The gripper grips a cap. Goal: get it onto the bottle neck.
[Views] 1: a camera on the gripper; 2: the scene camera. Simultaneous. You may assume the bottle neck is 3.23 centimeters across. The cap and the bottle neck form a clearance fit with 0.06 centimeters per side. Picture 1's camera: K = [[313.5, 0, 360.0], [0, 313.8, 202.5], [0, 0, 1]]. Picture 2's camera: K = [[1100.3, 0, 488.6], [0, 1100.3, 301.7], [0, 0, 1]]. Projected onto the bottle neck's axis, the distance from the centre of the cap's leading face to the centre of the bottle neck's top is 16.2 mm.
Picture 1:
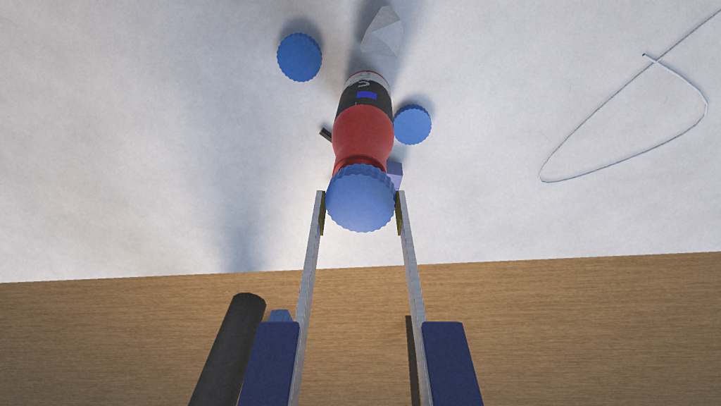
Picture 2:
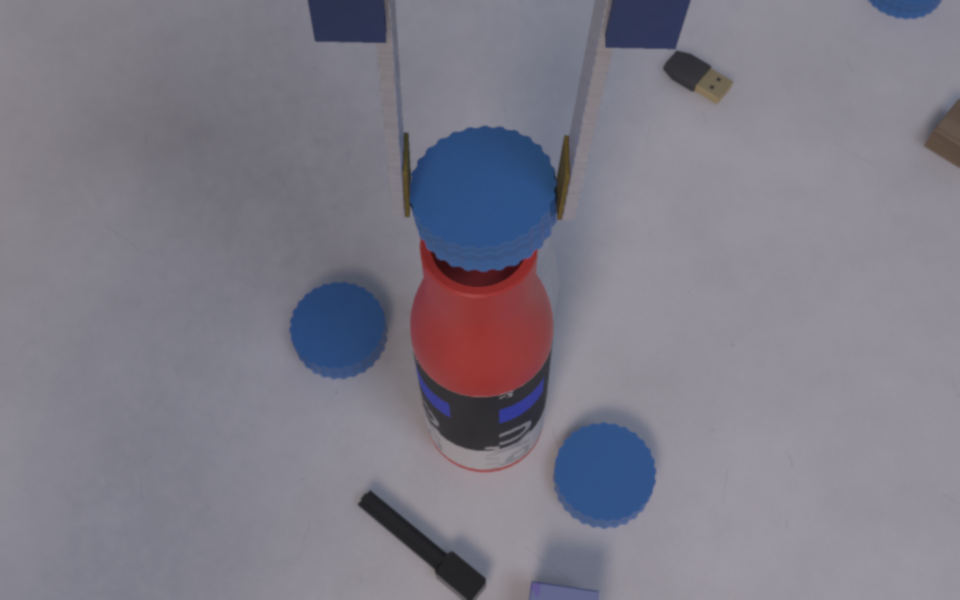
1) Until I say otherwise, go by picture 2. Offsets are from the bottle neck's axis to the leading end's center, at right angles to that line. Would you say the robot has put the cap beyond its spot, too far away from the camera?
Yes
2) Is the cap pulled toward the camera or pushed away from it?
pushed
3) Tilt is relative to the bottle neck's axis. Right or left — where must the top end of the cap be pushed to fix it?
It must be pushed to the right.
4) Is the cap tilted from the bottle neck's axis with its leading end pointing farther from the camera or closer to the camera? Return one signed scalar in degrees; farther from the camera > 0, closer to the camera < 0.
-4
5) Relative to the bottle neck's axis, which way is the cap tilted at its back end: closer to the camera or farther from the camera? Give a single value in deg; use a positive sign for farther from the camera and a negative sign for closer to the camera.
4
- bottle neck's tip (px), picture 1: [359, 178]
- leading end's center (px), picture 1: [361, 193]
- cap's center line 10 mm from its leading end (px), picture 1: [359, 204]
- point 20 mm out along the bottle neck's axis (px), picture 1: [357, 199]
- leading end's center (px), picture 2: [486, 209]
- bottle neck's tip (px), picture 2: [478, 243]
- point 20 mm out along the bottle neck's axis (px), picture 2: [477, 205]
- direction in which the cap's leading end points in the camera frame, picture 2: [0.09, 0.49, 0.87]
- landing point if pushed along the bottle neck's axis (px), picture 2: [486, 240]
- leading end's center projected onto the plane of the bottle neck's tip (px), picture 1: [363, 177]
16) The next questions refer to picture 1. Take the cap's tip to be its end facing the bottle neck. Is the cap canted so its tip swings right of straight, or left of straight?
Right
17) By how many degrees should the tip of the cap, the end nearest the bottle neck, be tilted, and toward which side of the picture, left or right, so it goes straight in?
5° to the left
